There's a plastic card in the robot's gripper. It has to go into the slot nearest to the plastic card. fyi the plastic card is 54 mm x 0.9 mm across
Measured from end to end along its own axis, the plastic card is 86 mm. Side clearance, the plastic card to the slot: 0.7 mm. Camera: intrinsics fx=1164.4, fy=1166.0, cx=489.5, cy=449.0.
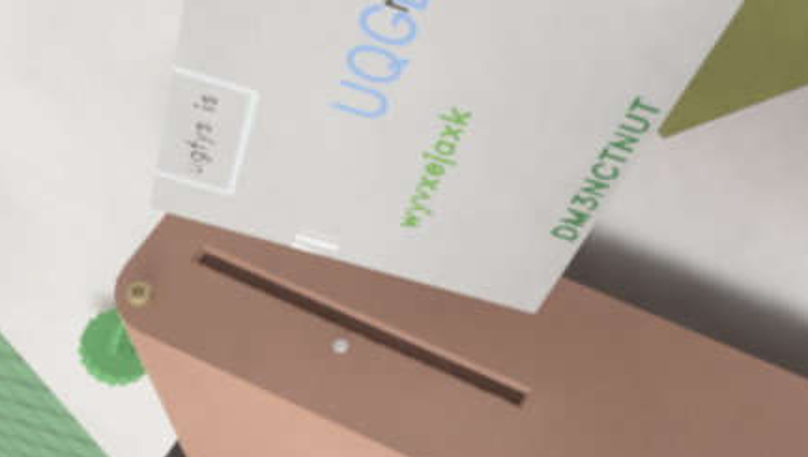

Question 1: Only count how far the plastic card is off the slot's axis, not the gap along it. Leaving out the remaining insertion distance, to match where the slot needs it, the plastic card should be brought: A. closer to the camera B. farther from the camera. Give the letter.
B
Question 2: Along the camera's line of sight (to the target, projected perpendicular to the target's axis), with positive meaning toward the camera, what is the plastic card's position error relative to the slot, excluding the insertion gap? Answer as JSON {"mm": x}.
{"mm": 1.3}
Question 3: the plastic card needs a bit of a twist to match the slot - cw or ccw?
cw
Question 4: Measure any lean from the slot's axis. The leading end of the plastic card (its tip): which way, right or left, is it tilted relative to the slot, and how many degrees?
Left, 19.5°
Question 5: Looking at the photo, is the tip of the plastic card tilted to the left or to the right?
To the left.
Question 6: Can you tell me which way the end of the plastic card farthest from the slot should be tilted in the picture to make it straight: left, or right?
Left
